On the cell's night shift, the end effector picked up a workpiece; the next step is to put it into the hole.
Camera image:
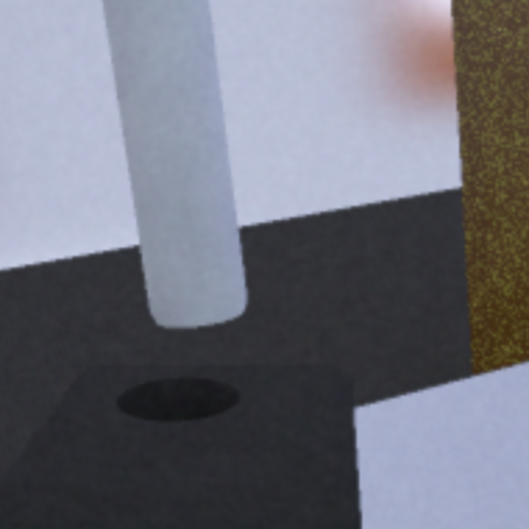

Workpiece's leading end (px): [200, 315]
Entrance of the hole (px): [179, 398]
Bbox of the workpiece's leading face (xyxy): [157, 304, 243, 327]
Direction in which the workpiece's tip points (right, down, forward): [0.10, 0.96, 0.26]
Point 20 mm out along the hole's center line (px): [169, 201]
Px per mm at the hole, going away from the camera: 3.5
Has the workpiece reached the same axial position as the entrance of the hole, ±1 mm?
No
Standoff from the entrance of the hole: 10.7 mm
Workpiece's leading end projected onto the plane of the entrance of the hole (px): [205, 425]
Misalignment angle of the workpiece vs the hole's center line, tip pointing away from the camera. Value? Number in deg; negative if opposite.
-2
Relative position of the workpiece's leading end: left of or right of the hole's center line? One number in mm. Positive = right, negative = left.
+2.4
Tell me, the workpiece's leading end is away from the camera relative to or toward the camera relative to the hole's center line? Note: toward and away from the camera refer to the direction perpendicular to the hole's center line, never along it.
Toward
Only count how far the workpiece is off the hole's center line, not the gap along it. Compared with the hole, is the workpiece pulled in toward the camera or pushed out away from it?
Pulled in
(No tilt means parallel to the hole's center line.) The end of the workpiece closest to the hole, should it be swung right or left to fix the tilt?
It should be swung left.
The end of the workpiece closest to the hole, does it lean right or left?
It leans right.
